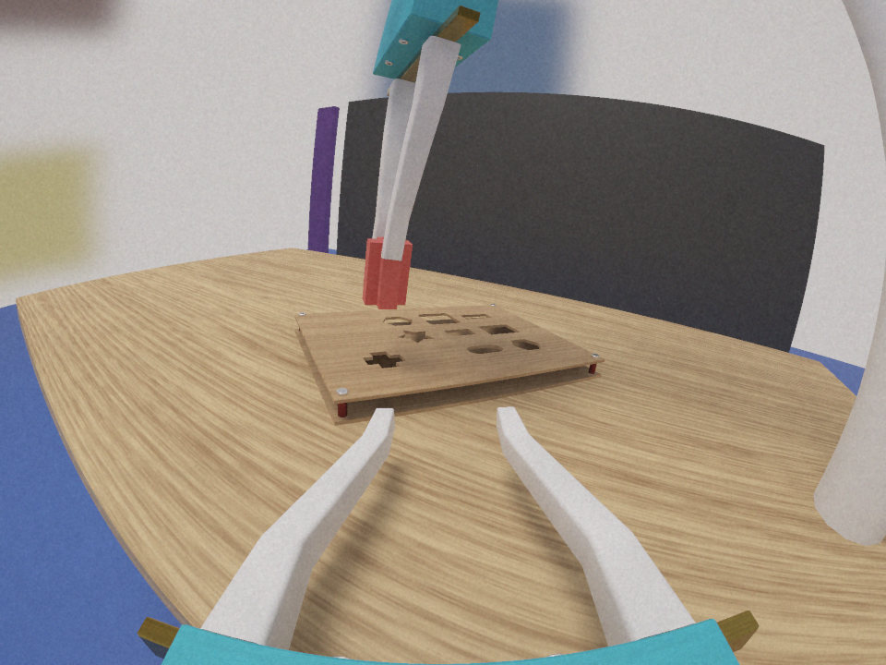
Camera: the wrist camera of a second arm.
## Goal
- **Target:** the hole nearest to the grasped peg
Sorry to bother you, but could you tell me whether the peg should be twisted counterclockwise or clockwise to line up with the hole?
Counterclockwise
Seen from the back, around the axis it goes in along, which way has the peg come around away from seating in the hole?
Clockwise
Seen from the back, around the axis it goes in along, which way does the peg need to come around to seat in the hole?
Counterclockwise
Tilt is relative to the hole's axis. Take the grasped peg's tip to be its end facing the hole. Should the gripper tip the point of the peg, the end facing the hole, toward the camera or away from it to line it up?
Toward the camera
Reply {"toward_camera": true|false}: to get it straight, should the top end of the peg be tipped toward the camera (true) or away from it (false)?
{"toward_camera": false}
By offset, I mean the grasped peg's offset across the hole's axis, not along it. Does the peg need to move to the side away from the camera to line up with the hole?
Yes
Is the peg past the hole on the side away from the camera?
No
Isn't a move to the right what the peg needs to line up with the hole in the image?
Yes
